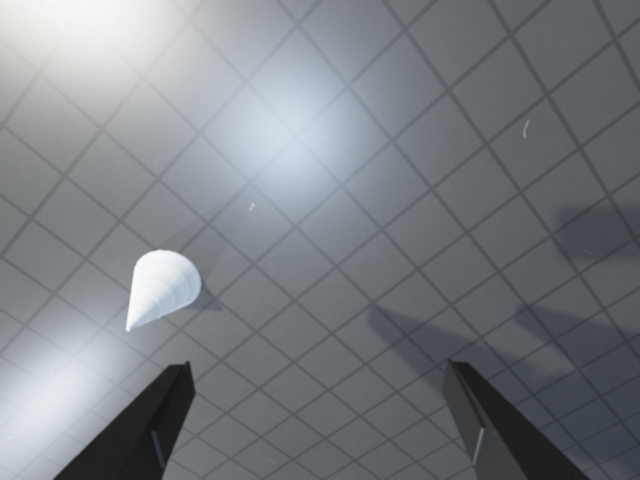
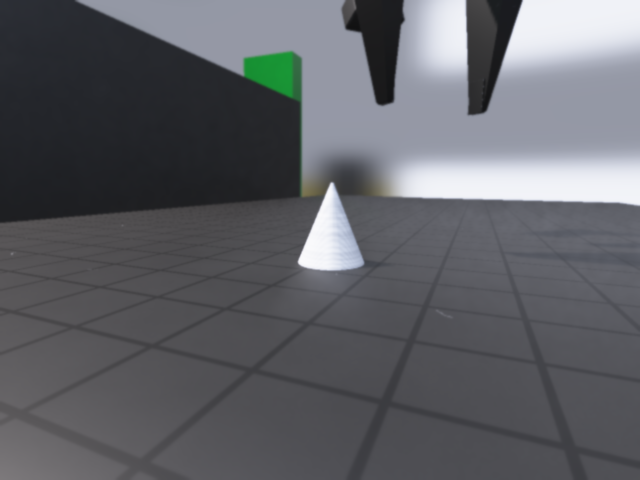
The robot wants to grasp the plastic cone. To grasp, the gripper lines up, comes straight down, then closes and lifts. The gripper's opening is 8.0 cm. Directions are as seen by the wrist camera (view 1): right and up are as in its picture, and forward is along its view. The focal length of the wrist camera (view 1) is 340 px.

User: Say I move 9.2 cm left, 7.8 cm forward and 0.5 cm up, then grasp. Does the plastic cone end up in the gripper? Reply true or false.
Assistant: true

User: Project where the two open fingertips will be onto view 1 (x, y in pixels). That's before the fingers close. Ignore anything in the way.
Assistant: (77, 310) and (224, 309)
